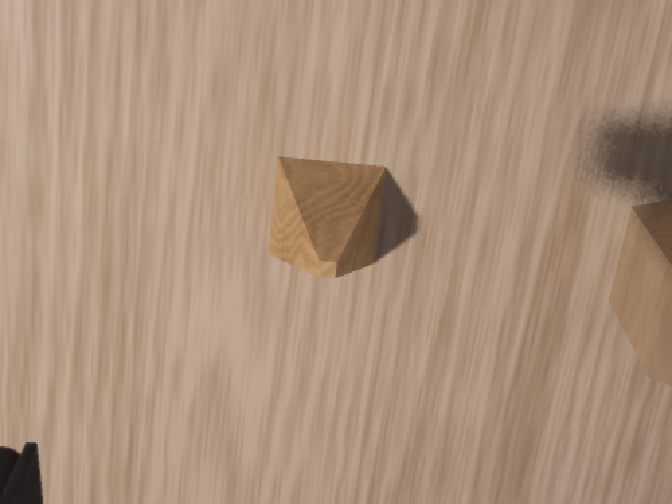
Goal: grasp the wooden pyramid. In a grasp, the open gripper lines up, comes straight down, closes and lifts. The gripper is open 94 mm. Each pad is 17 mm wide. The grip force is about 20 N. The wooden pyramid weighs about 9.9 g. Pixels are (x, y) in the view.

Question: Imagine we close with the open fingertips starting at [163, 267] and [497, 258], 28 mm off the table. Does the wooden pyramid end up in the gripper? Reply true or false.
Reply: true
